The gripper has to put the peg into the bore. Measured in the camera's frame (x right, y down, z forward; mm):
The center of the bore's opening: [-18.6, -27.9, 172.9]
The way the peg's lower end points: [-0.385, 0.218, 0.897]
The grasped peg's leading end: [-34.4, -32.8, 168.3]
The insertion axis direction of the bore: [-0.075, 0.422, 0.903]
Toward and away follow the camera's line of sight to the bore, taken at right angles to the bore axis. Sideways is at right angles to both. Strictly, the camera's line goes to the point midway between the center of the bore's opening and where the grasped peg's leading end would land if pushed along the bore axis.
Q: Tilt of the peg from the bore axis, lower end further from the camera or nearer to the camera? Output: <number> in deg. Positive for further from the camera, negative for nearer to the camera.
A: 14

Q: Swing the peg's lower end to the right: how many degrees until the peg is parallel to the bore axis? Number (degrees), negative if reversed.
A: 16

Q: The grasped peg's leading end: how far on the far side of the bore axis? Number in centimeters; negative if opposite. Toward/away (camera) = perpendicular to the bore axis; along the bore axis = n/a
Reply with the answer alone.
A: 0.50

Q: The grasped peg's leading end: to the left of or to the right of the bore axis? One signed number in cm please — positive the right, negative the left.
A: -1.56
